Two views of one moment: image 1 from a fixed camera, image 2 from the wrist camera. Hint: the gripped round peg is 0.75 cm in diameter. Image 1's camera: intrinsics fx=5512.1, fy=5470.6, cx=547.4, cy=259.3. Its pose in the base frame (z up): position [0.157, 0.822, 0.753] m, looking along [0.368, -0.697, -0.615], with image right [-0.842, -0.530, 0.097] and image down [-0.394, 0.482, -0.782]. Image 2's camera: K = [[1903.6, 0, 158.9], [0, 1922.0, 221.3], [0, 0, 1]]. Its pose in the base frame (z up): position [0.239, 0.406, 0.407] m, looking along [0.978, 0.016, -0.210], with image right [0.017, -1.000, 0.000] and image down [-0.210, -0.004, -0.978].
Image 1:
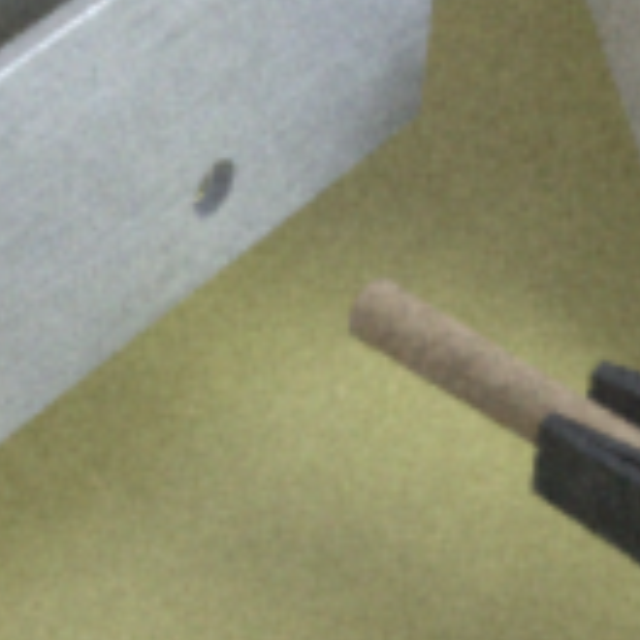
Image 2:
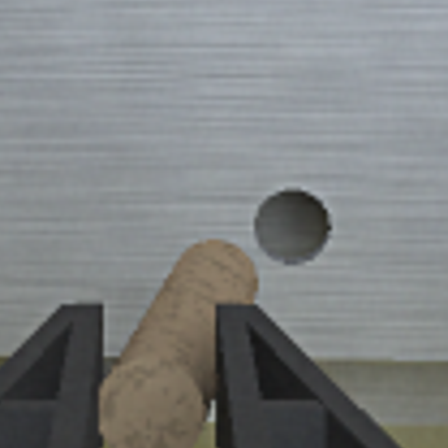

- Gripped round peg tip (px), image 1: (370, 307)
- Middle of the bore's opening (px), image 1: (214, 188)
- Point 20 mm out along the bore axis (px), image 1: (355, 259)
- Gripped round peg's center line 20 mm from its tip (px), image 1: (506, 389)
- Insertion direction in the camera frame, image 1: [-0.82, -0.41, 0.39]
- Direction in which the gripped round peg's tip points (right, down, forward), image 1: [-0.77, -0.45, 0.46]
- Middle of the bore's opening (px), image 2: (292, 227)
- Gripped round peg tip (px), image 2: (215, 282)
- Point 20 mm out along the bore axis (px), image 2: (296, 274)
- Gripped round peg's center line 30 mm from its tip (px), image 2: (165, 382)
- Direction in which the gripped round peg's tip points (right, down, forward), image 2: [0.15, -0.21, 0.97]
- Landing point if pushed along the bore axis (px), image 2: (220, 216)
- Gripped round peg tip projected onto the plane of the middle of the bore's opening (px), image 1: (177, 210)
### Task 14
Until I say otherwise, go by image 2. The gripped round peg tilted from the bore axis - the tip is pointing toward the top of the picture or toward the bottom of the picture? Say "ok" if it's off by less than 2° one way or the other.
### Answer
ok
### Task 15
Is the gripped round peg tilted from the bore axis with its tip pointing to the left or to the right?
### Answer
Right
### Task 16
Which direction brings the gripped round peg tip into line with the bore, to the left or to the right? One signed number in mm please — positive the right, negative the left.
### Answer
7
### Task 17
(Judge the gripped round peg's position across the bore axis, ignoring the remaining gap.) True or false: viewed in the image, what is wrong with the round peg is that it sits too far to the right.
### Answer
False
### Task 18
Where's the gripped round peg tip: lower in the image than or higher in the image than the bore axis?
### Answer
Higher
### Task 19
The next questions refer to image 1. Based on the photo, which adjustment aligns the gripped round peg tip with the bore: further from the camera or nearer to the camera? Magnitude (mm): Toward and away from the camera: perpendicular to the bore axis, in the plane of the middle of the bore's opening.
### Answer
Further, 6 mm
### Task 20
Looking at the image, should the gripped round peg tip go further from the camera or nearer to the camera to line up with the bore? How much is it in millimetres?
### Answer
Further, 6 mm
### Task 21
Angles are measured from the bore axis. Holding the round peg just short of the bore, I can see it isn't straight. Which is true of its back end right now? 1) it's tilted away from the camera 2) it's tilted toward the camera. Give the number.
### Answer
2
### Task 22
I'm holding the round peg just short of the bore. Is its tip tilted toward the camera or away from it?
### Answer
Away from the camera.
